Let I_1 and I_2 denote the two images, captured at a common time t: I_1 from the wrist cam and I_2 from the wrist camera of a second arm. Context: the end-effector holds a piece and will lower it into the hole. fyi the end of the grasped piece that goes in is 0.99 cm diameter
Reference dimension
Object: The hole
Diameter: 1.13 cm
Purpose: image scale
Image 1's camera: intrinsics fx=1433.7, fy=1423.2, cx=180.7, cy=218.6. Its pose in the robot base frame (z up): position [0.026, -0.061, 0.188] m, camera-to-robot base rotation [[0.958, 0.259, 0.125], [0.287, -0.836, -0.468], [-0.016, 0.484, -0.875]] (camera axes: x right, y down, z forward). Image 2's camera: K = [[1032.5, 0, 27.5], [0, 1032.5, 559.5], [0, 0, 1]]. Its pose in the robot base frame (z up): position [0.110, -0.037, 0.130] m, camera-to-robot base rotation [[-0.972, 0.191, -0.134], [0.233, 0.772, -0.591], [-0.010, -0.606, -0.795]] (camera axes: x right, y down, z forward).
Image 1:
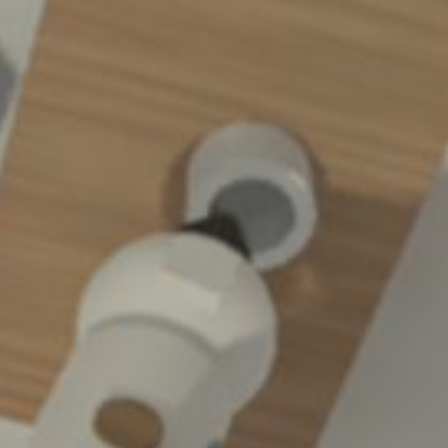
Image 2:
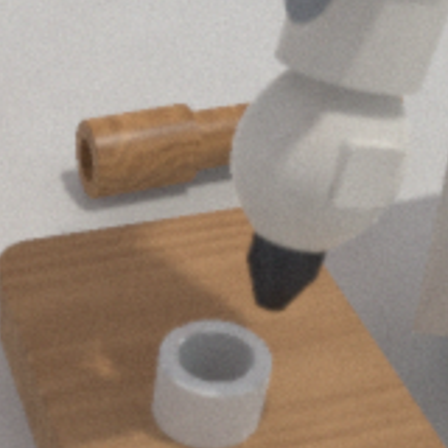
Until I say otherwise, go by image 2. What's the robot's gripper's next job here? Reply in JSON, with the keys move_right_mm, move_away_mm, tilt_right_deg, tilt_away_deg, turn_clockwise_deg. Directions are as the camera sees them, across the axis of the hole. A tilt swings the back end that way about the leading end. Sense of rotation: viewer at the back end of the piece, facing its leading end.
{"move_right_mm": -6.0, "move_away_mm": 0.8, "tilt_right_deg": -6, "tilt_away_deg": -15, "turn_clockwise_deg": 0}
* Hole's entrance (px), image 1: (251, 217)
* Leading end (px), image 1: (223, 226)
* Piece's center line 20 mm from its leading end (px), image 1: (176, 330)
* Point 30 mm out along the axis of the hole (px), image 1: (258, 349)
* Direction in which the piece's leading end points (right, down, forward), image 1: [0.28, -0.56, 0.78]
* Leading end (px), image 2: (269, 305)
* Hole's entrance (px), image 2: (215, 355)
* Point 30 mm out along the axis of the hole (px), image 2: (248, 170)
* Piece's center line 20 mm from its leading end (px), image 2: (318, 157)
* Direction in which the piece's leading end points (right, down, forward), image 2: [-0.16, 0.76, 0.63]
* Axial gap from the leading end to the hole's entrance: 11 mm
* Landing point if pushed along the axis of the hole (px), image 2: (256, 365)
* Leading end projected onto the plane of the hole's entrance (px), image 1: (222, 184)
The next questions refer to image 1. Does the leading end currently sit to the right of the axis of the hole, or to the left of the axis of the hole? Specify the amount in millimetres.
3 mm left
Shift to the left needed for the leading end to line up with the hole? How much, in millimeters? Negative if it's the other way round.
-3
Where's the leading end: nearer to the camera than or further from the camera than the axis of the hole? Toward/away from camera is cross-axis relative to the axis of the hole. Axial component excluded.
Nearer
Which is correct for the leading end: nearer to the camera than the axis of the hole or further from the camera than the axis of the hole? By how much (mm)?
5 mm nearer
